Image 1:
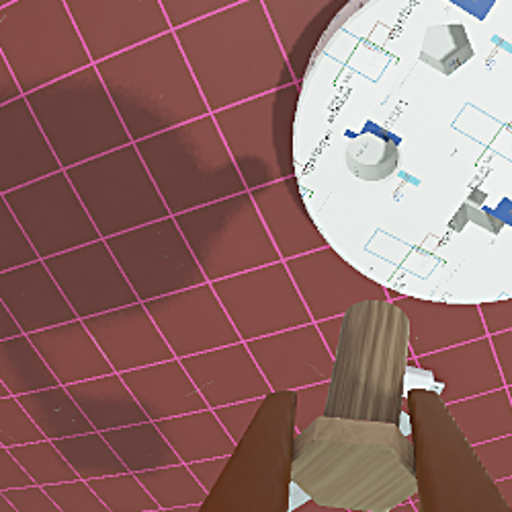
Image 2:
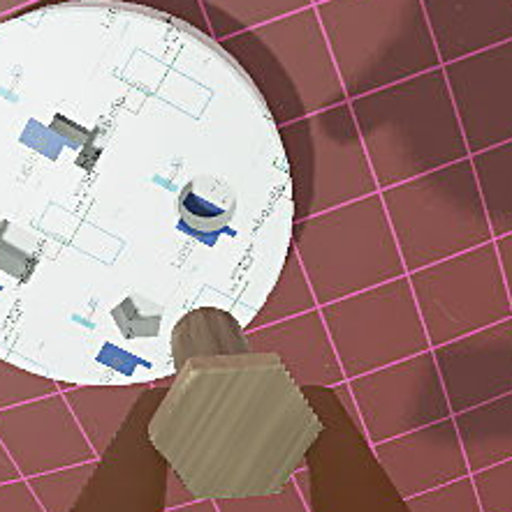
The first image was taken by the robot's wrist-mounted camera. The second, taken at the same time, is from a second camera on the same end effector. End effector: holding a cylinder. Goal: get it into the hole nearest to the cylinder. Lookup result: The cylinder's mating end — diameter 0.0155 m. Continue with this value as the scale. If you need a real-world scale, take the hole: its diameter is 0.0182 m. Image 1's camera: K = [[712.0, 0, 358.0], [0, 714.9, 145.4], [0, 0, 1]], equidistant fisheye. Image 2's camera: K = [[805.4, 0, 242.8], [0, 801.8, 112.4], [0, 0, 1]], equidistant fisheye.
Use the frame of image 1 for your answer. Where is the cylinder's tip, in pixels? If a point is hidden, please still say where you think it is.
[376, 318]
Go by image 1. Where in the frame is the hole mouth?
[372, 158]
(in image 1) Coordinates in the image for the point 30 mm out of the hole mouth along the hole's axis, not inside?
[373, 202]
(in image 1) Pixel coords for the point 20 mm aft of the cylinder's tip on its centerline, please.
[367, 384]
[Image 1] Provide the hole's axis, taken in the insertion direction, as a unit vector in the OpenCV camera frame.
[0.00, -0.42, 0.91]
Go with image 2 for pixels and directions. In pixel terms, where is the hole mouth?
[207, 205]
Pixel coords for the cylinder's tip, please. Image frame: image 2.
[205, 337]
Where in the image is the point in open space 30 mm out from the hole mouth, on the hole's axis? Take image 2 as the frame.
[206, 241]
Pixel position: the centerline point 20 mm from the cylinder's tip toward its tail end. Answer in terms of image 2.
[218, 376]
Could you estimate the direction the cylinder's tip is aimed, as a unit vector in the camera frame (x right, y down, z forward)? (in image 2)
[-0.16, -0.09, 0.98]
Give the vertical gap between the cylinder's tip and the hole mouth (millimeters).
85.0 mm
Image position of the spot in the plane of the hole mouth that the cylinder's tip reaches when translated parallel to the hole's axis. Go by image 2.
[207, 205]
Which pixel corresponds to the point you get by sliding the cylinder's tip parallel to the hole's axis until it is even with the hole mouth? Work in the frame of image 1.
[372, 158]
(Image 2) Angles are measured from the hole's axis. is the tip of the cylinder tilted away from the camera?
yes
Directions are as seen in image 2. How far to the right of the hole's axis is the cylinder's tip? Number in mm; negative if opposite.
0.0
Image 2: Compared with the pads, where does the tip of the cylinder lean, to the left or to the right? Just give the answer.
Left
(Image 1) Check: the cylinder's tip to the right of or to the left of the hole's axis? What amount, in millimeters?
0.0 mm
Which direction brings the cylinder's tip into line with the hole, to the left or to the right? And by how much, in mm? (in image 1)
0.0 mm
